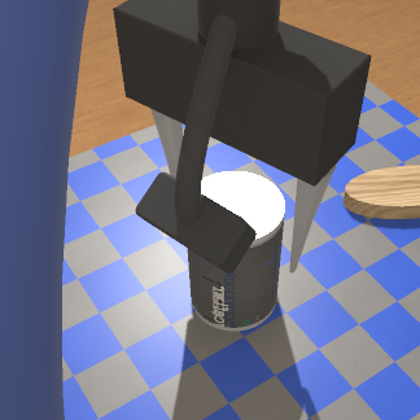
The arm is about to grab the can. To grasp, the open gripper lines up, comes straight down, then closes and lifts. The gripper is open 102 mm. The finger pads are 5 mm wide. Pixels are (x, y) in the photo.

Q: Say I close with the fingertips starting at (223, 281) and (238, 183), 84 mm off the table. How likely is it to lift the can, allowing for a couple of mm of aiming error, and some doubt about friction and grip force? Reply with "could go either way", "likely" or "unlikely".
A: likely
